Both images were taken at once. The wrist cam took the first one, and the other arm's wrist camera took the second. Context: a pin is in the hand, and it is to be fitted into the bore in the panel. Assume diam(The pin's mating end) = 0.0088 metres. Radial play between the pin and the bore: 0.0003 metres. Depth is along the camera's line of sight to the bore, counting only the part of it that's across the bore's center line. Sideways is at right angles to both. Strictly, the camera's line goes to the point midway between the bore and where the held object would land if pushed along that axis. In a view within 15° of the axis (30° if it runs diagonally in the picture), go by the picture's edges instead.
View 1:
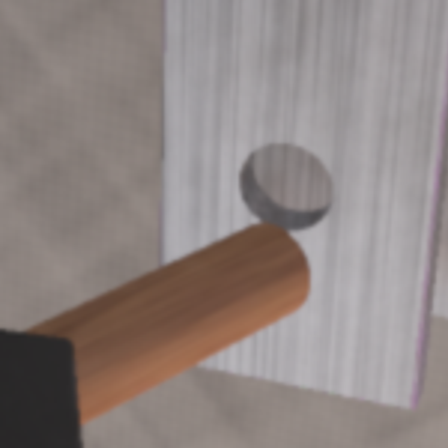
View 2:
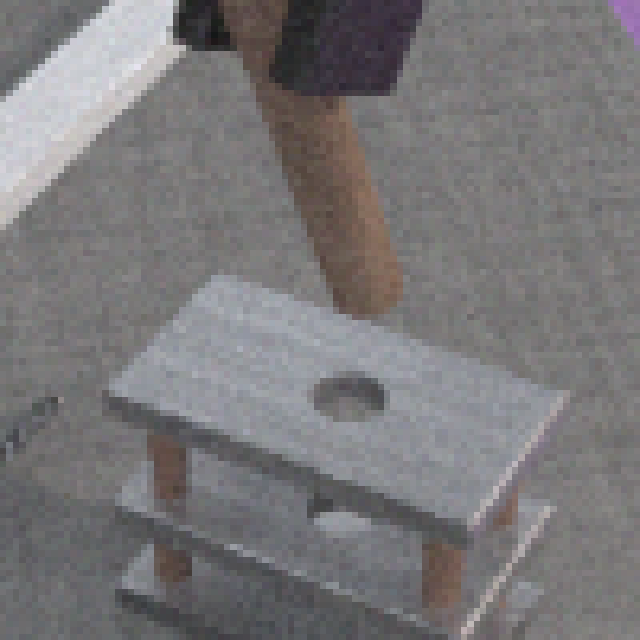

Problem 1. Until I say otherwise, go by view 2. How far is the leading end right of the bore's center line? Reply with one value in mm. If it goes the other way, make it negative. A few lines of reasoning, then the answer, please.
Leading end at (367, 288), bore at (348, 397)
Gap along the axis ≈ 14.8 mm
Pushed straight in, it lands at (363, 385)
Its miss has a component of 14.8 px right
Scale that way ≈ 8.24 px/mm
Offset = 14.8 / 8.24 = 1.8 mm
=> 1.8

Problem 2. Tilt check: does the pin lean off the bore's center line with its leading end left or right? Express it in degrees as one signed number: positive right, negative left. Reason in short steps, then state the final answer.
Leading end at (367, 288)
30 mm back along its center line: (308, 122)
If it were straight, that would be at (376, 72)
The difference has a component of 65.4 px left
At about 9.3 px/mm, that's 65.4 / 9.3 = 7.0 mm
Its rear end leans asin(7.0 / 30) = 13° that way, so its leading end points right
=> 13

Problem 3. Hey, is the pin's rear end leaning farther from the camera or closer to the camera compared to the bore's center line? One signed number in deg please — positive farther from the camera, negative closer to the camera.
-15

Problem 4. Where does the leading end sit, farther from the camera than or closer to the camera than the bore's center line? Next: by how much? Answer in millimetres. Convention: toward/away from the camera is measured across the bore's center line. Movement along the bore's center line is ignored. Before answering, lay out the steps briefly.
View 2: leading end at (367, 288), bore at (348, 397)
View 1: leading end at (270, 269), bore at (285, 187)
Let g be the gap along the axis, d the offset away from view 2's camera, and s the offset to the right in view 2
s ≈ 1.8 mm
In view 2 it looks 12.9 mm out along the axis: 0.76 g + 0.64 d = 12.9
In view 1 it looks 6.8 mm out along the axis: 0.51 g - 0.69 d + 0.52 s = 6.8
Solving: g = 14.9 mm, d = 2.5 mm
=> 2.5 mm farther

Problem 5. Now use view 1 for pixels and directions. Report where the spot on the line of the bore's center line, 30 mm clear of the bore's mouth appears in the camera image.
(182, 342)

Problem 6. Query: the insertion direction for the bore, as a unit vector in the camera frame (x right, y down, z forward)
[0.41, -0.51, 0.76]

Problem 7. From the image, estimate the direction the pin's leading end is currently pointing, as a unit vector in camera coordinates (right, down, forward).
[0.69, -0.33, 0.64]

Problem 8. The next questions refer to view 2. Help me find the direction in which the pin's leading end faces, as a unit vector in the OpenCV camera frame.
[0.25, 0.42, 0.87]

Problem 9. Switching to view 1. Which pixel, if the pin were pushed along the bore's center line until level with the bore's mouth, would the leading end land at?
(316, 197)
